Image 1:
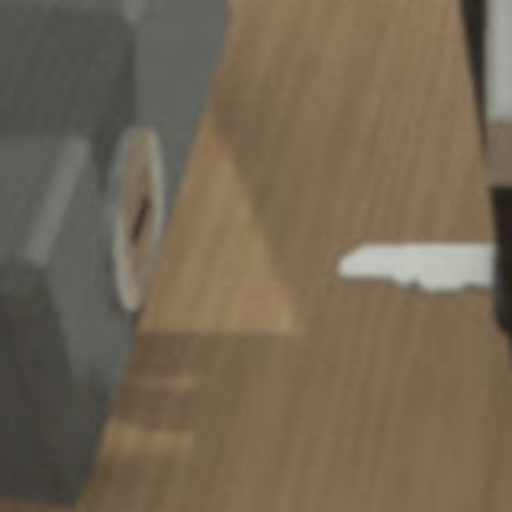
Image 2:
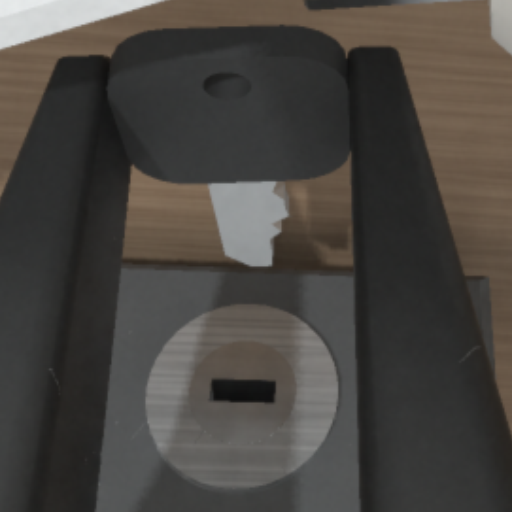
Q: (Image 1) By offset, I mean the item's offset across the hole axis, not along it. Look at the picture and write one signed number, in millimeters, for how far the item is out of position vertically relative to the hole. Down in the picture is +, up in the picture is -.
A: +4.2 mm

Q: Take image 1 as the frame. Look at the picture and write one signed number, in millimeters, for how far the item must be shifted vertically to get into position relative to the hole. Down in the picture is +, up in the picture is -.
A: -4.2 mm

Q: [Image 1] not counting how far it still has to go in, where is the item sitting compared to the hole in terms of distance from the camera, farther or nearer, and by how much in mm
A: farther, 0.9 mm

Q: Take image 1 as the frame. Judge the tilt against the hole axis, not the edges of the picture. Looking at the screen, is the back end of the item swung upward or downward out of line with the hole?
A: upward

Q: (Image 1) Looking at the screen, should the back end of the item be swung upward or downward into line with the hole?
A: downward
